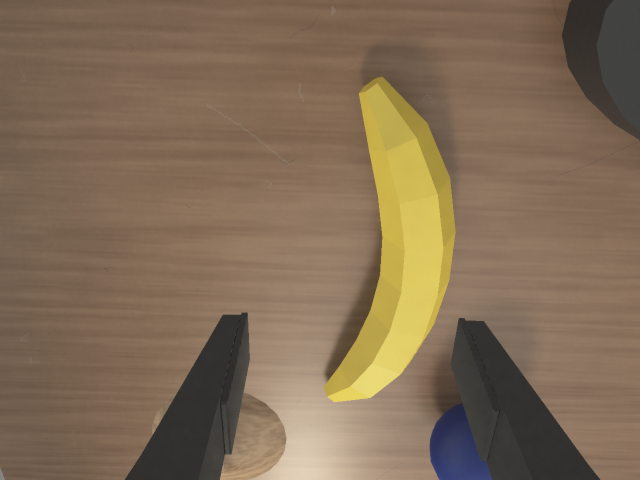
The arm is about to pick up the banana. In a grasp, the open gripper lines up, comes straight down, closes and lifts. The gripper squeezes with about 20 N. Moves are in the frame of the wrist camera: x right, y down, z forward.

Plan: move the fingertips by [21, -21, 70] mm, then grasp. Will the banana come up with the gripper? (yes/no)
yes
